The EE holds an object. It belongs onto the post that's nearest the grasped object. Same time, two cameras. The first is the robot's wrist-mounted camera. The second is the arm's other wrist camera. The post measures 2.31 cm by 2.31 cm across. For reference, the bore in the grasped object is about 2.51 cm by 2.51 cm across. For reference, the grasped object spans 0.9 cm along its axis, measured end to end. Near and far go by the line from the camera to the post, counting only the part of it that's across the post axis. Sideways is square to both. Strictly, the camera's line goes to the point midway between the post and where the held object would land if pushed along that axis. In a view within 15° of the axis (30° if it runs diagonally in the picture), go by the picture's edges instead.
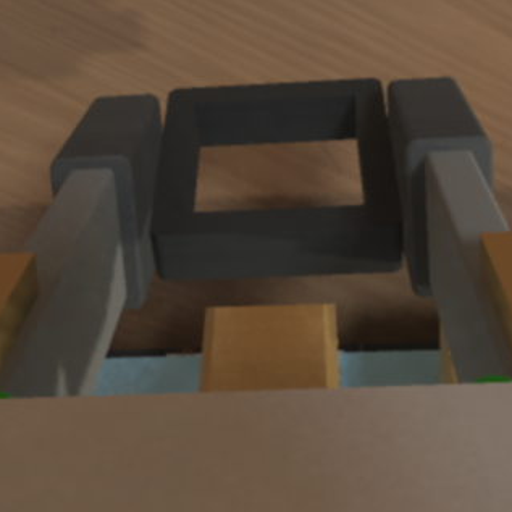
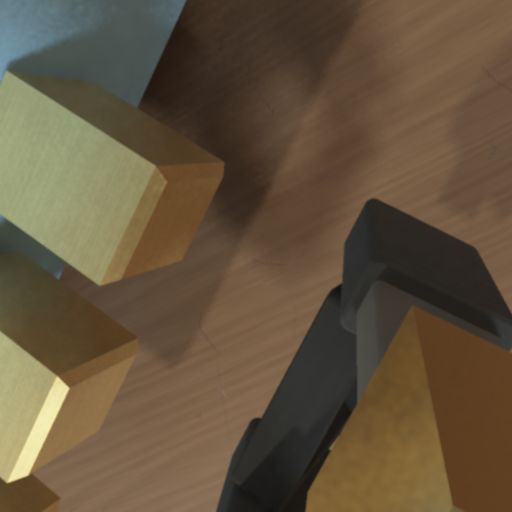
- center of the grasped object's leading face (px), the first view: (278, 195)
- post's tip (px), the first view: (268, 348)
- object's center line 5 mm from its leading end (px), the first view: (276, 169)
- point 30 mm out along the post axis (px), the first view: (253, 213)
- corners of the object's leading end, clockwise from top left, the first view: (175, 131), (381, 121), (404, 273), (156, 283)
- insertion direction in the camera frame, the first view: [0.10, 0.85, 0.51]
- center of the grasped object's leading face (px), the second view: (319, 351)
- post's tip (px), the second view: (175, 224)
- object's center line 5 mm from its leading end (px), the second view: (344, 369)
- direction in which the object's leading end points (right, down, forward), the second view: [-0.83, -0.48, 0.27]
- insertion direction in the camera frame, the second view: [-0.84, -0.48, 0.26]
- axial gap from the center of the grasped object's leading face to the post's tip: 34.5 mm
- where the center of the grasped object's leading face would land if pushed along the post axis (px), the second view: (161, 245)
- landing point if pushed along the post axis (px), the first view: (292, 354)
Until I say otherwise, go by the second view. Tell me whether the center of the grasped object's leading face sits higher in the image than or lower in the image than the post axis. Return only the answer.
lower
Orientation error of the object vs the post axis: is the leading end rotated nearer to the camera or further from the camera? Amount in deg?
1° further
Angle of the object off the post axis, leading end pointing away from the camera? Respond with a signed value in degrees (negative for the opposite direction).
1
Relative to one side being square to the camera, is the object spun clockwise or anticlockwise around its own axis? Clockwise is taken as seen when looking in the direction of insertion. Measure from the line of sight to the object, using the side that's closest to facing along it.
anticlockwise
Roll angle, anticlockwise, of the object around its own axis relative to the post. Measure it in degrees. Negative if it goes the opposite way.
1
